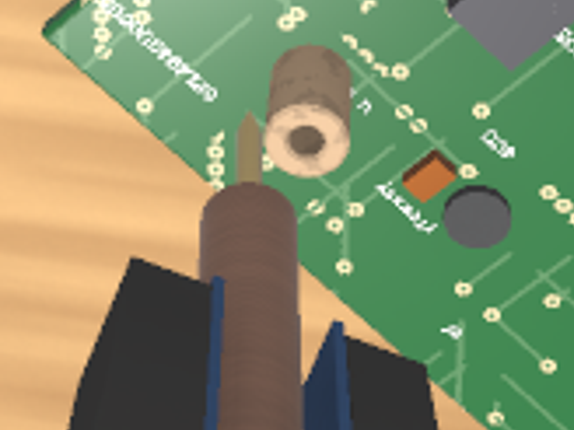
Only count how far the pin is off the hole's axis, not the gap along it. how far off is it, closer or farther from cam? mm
closer, 3 mm
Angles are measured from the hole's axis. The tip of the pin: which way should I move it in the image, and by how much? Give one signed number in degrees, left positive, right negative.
-4°
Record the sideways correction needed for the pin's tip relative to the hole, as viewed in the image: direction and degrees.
Right, 4°
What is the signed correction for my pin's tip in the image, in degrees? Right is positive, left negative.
4°
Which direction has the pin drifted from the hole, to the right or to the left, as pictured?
It has drifted to the left.
